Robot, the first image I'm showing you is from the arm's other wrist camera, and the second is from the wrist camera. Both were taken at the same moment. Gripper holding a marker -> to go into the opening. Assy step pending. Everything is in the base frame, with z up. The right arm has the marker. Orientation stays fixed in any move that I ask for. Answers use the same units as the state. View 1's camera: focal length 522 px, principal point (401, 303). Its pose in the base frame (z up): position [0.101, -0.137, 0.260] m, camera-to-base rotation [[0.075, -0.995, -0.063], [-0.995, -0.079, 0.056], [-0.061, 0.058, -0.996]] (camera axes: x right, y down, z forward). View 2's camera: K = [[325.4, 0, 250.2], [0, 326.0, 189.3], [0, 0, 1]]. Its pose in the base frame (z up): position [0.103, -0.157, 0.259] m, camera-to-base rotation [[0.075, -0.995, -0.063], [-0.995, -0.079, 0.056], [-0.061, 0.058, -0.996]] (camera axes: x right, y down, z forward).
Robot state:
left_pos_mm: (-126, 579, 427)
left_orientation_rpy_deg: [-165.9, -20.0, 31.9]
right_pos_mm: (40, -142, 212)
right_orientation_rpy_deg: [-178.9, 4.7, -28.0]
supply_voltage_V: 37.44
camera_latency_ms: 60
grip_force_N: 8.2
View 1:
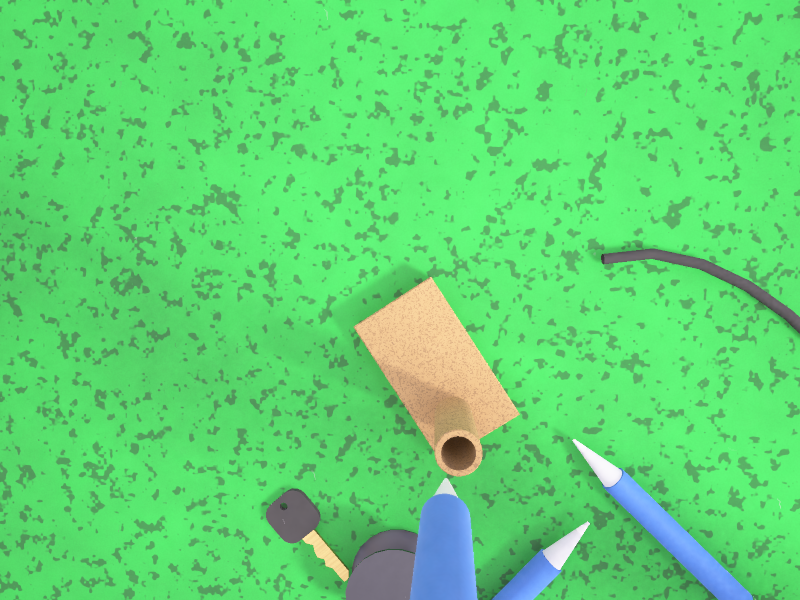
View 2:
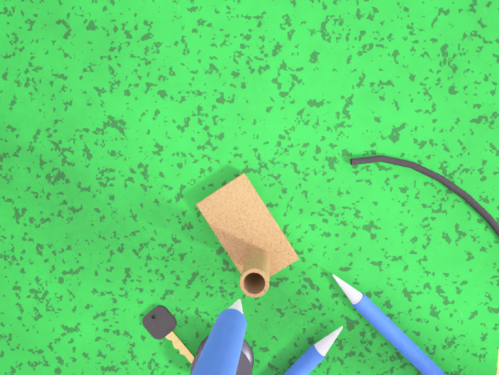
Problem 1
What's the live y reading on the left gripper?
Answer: 579 mm
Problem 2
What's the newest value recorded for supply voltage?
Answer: 37.44 V
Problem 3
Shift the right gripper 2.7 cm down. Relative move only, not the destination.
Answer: (0, 0, -27)
